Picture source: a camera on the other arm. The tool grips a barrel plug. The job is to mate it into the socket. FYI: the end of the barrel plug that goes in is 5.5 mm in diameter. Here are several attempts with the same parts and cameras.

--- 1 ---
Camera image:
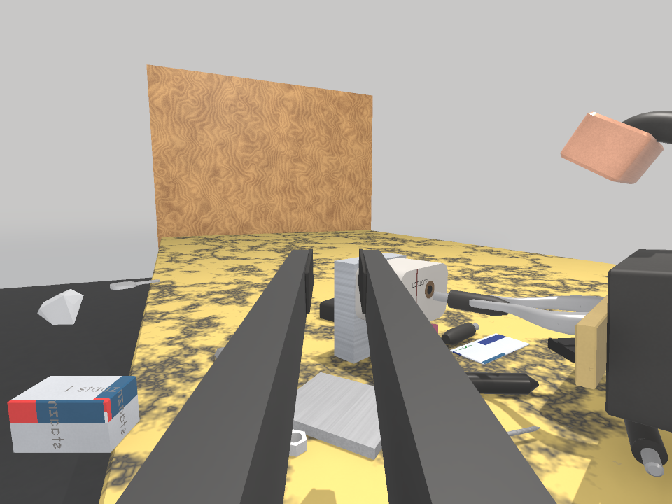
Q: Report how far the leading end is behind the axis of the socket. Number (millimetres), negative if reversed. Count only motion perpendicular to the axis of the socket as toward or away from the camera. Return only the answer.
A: 1.0
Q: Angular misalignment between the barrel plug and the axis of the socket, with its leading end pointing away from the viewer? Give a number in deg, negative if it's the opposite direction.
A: -4

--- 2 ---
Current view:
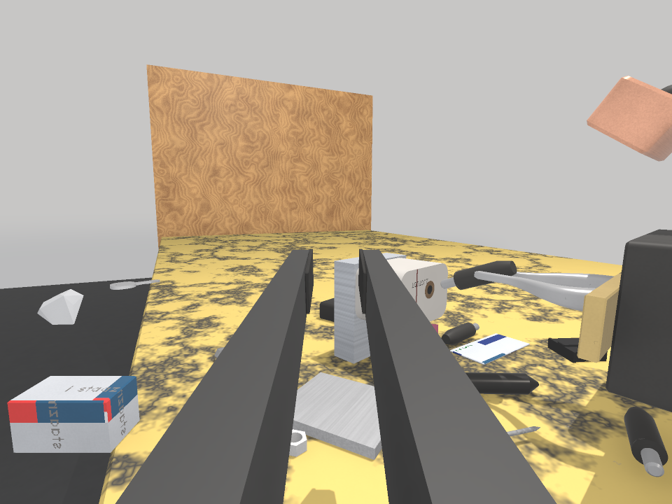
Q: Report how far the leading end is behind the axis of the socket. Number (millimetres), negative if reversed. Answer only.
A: -1.3
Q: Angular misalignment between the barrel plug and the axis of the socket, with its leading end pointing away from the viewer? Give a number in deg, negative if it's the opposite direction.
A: 5
